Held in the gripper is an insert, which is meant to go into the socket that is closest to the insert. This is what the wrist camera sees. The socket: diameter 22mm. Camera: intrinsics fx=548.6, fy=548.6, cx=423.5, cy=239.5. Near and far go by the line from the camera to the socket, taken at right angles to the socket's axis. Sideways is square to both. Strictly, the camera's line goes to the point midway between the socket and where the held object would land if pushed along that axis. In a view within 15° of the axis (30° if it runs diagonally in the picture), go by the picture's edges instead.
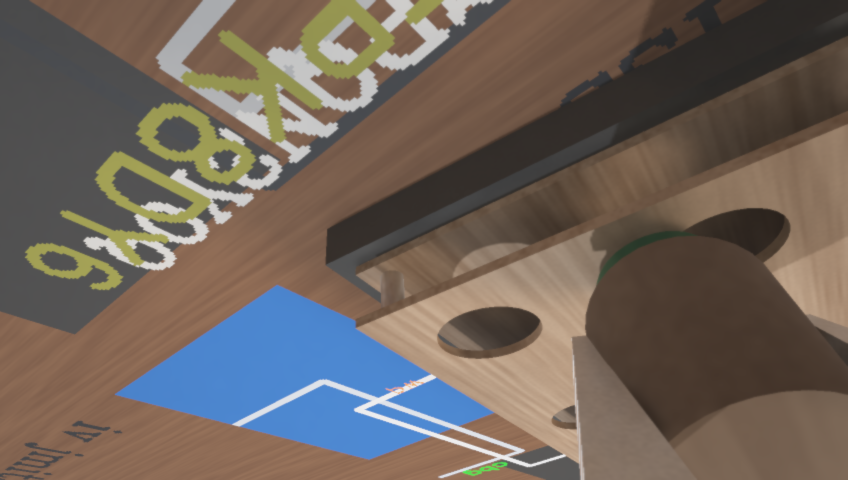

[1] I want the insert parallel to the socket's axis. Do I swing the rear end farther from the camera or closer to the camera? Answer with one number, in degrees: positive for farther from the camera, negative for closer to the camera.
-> 9
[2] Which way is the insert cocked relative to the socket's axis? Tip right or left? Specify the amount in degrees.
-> left, 7°
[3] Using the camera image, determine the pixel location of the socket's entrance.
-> x=721, y=249
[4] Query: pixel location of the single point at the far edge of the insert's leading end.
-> x=670, y=304
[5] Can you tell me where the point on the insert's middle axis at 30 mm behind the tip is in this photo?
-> x=741, y=428
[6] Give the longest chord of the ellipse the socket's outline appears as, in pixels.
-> 140 px
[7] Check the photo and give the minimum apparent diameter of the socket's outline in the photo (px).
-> 64 px
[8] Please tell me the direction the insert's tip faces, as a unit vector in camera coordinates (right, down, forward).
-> [-0.08, -0.65, 0.76]
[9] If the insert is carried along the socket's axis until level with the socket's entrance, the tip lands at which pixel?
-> x=649, y=265
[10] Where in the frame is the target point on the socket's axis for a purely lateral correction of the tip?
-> x=726, y=259
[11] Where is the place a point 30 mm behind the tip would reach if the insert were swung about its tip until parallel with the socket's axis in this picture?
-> x=722, y=446
